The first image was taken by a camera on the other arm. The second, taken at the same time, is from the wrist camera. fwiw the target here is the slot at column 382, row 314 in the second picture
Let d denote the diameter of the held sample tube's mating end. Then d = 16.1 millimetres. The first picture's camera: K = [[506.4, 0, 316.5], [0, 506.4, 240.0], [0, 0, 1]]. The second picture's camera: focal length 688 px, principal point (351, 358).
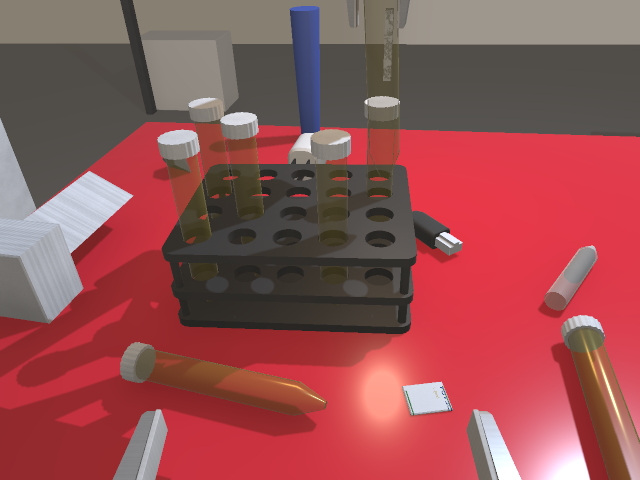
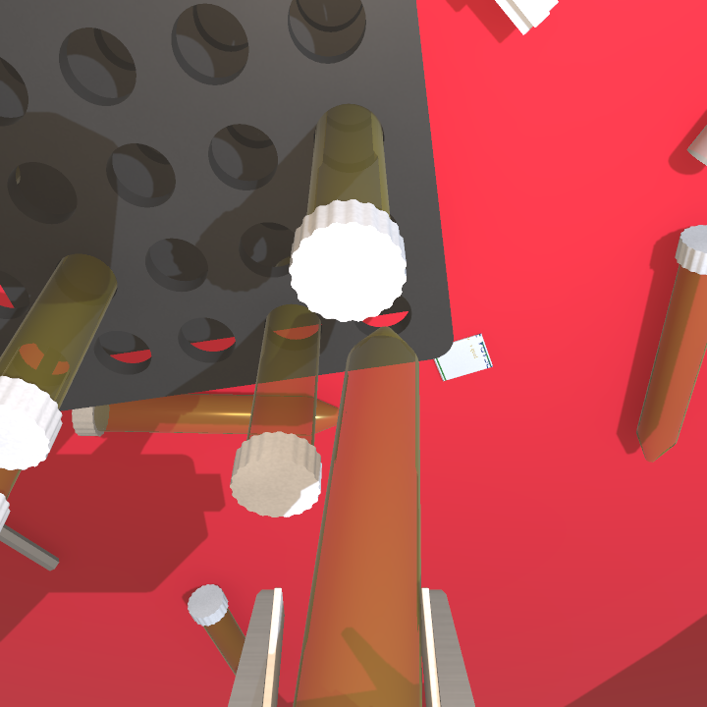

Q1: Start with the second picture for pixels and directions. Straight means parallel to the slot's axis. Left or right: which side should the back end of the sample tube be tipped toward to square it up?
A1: Right
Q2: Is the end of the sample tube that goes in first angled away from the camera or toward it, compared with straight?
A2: away
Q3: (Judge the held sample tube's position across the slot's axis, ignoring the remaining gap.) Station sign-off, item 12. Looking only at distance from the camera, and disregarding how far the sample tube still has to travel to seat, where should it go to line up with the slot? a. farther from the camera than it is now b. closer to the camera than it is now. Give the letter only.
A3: a
